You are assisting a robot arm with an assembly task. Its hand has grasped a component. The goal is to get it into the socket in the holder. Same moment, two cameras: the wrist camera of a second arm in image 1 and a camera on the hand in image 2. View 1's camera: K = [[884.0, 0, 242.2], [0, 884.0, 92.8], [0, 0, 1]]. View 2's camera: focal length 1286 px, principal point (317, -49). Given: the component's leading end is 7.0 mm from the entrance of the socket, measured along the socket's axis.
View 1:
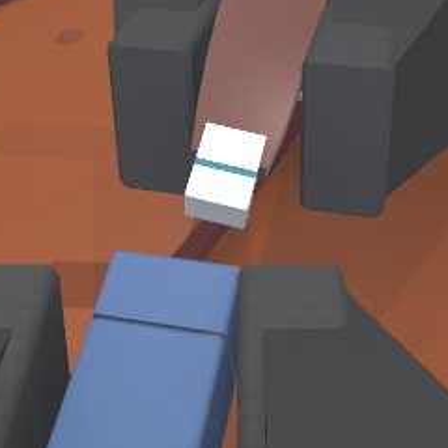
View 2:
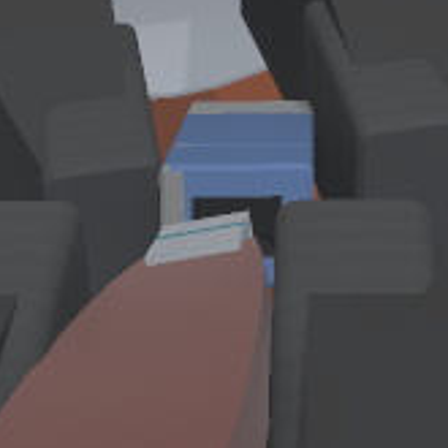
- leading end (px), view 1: (214, 212)
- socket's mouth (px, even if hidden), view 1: (184, 283)
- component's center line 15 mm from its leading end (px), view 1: (250, 86)
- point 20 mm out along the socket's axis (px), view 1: (232, 111)
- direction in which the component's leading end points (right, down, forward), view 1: [-0.22, 0.78, -0.59]
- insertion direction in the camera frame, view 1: [-0.20, 0.74, -0.64]
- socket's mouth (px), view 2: (236, 227)
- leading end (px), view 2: (211, 244)
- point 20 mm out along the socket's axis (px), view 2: (215, 330)
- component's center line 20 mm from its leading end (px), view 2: (169, 343)
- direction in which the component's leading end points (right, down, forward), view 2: [0.03, -0.03, 1.00]
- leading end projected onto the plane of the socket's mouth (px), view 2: (219, 215)
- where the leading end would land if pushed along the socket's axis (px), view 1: (196, 279)
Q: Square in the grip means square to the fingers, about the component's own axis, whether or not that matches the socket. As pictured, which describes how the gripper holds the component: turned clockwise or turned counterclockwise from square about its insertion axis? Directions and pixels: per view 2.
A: It's held turned counterclockwise from square.
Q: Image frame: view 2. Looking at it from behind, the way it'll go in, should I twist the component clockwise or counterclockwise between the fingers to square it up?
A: clockwise
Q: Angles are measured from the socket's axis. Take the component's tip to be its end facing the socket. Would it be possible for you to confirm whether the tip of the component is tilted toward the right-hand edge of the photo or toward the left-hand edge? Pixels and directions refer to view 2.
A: It is tilted toward the right-hand edge.
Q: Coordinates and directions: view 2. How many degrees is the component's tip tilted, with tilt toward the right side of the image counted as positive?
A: 2°
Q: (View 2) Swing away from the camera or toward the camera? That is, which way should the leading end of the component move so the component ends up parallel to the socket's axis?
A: toward
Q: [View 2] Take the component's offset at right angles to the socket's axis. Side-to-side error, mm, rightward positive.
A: -1.4 mm
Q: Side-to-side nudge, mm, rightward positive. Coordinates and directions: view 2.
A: 1.4 mm
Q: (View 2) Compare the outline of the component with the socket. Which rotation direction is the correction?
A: Clockwise
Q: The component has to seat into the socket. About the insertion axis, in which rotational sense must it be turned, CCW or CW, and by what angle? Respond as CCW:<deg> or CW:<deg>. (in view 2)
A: CW:10
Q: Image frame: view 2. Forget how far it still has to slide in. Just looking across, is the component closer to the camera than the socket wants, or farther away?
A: closer
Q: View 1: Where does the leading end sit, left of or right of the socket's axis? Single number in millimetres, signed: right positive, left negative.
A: 1.0
